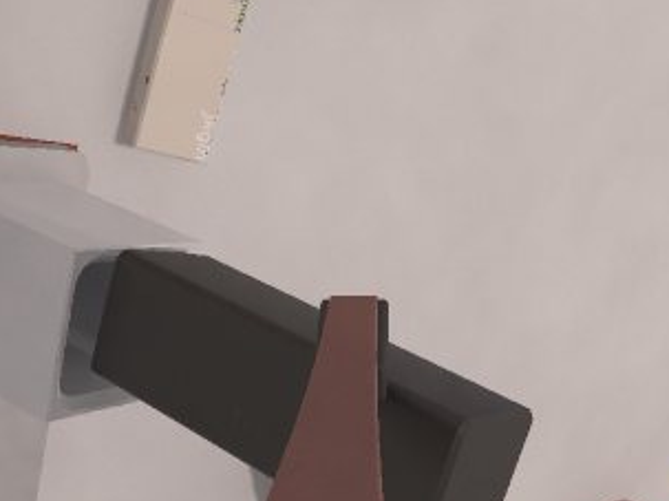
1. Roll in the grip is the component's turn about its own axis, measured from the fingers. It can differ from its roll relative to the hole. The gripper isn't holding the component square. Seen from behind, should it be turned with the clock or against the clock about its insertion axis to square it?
It should be turned against the clock.

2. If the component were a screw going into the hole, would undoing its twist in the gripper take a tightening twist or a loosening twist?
It would take a loosening twist of 30 degrees.

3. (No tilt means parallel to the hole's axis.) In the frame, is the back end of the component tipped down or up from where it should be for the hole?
down

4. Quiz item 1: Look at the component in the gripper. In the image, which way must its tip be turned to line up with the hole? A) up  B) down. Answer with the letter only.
B

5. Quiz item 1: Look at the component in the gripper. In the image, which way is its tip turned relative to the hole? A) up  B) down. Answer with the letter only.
A

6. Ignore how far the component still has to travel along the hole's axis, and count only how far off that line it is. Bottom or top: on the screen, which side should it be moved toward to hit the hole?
bottom

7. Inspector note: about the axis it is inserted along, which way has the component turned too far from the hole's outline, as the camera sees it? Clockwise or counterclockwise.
clockwise

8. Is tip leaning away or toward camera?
away

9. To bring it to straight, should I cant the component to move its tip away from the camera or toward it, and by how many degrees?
Tip toward the camera, 4°

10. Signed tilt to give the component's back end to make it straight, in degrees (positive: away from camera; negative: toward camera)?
+4°
